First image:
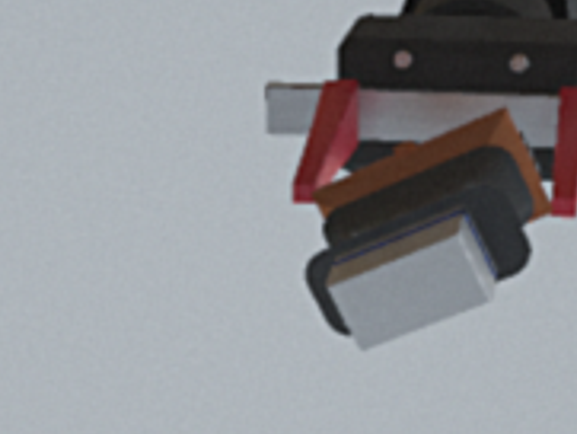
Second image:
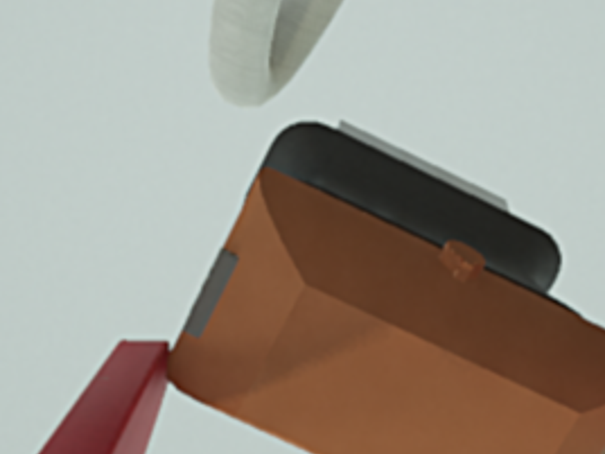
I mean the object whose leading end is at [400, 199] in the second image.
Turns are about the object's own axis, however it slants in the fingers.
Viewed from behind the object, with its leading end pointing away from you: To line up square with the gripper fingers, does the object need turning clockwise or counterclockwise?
counterclockwise

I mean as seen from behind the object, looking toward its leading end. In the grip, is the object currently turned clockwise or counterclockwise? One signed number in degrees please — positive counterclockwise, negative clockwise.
-27

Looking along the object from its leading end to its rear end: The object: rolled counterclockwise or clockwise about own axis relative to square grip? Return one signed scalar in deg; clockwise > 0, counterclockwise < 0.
-27
